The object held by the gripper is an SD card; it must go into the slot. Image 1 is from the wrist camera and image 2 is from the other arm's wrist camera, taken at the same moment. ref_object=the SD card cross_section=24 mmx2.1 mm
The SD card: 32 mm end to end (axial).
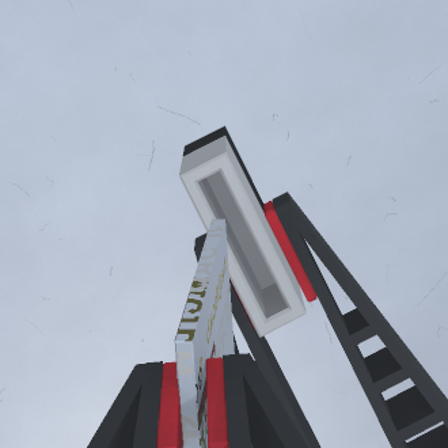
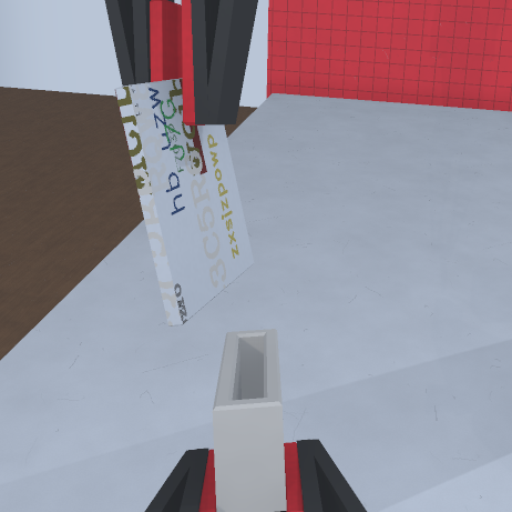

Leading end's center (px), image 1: (223, 292)
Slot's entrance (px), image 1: (243, 245)
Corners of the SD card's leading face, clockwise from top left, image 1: (211, 218), (225, 218), (235, 364), (222, 364)
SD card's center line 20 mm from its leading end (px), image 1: (205, 373)
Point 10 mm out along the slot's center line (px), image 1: (245, 268)
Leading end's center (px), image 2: (216, 292)
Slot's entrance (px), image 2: (249, 361)
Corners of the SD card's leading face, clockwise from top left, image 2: (168, 327), (243, 265), (254, 264), (182, 325)
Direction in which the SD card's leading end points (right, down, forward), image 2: [0.20, 0.98, 0.06]
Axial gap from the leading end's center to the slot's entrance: 11.2 mm
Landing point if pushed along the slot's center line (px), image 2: (219, 367)
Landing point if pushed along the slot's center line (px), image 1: (223, 265)

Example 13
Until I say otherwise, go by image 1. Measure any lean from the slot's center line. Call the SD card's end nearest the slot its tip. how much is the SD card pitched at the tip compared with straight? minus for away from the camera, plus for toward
+6.8°

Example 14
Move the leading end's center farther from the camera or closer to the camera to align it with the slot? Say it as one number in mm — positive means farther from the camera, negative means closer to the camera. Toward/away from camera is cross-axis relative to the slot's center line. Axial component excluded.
-3.1

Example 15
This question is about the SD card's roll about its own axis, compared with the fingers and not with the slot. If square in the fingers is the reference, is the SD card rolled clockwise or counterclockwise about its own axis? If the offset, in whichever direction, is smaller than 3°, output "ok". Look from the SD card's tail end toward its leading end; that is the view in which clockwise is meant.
ok

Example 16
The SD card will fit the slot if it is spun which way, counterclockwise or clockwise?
counterclockwise

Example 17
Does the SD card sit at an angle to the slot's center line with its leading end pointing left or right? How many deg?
7.6° right

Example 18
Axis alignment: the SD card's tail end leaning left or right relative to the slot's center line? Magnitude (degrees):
7.6° left

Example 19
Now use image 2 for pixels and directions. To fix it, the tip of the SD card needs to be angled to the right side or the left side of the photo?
It needs to be angled to the left side.

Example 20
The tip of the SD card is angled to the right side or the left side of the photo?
It is angled to the right side.

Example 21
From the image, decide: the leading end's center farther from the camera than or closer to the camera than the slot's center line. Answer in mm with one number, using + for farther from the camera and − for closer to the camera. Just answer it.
-1.2
